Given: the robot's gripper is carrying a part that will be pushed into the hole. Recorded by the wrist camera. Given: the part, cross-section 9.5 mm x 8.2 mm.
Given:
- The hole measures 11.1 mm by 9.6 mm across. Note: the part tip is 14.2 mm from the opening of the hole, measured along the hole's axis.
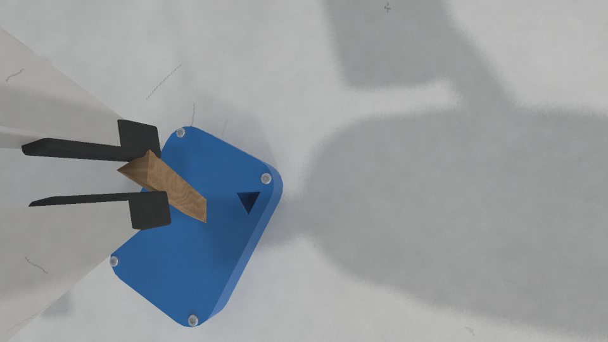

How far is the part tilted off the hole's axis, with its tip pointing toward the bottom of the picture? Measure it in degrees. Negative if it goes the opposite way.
16

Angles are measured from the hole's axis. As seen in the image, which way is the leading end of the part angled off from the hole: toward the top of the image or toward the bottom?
bottom
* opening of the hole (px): [248, 199]
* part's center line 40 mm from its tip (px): [143, 171]

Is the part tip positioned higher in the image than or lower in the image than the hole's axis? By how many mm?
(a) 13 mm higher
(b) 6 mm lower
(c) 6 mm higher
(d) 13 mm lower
b

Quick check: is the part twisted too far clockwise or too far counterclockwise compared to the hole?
counterclockwise

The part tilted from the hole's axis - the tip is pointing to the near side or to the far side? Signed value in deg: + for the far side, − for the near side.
10

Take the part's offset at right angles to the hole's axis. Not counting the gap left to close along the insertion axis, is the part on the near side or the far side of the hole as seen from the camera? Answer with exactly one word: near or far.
far

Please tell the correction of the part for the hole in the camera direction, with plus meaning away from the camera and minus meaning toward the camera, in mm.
-14 mm
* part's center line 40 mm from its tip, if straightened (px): [110, 213]
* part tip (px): [199, 212]
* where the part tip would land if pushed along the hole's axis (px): [218, 212]
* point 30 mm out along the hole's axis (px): [210, 196]
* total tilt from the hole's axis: 19°
